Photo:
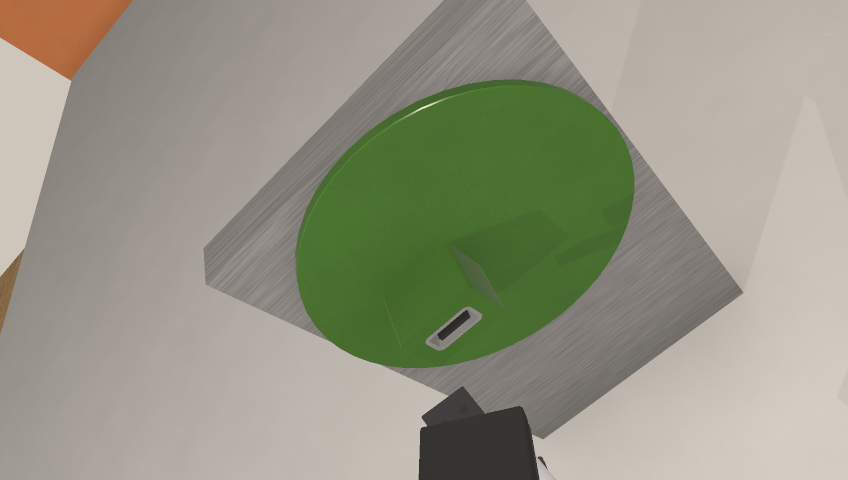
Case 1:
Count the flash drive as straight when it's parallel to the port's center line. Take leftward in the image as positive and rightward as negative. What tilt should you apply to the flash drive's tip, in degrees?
-12.6°
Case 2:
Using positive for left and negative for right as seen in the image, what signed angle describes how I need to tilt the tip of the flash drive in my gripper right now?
-12.6°
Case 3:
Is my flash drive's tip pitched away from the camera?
Yes.
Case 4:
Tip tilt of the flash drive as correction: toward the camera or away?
As correction, the tip should be tilted 5.0° toward the camera.
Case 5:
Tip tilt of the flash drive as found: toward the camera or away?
As found, the tip is tilted 5.0° away from the camera.
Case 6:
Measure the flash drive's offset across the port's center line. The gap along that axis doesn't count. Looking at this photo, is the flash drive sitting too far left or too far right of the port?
It's sitting too far left.
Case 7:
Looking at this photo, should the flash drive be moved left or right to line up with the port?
It should be moved right.
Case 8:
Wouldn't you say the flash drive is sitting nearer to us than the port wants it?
No
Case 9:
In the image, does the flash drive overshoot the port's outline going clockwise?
Yes.
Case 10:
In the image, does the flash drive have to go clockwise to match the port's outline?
No.
